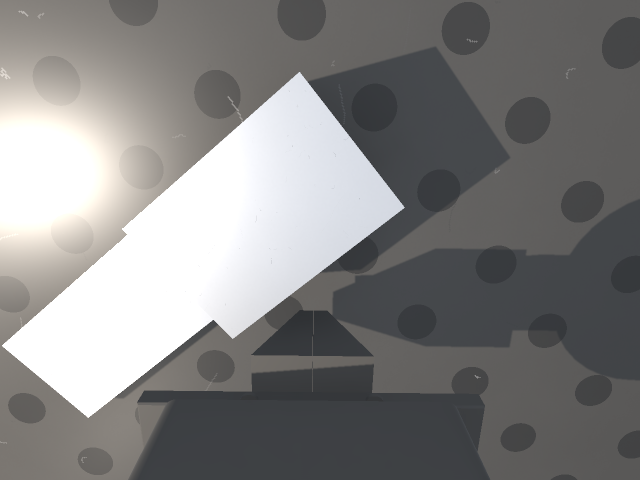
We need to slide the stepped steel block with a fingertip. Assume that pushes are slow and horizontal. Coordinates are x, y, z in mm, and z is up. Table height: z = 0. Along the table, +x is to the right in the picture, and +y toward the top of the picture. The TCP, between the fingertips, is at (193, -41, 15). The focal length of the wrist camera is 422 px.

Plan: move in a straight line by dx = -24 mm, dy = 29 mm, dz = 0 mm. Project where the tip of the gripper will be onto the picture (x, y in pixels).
(251, 258)

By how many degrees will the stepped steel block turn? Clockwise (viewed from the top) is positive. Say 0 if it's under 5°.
0

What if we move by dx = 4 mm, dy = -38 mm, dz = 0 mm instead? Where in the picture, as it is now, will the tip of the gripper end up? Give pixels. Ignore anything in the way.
(322, 399)

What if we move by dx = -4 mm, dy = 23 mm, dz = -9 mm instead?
(302, 264)

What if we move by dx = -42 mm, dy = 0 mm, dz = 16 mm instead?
(202, 344)

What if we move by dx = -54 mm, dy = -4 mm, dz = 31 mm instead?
(158, 376)

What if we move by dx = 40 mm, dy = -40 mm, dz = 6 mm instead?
(405, 412)

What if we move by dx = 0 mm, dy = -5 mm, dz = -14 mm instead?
(313, 318)
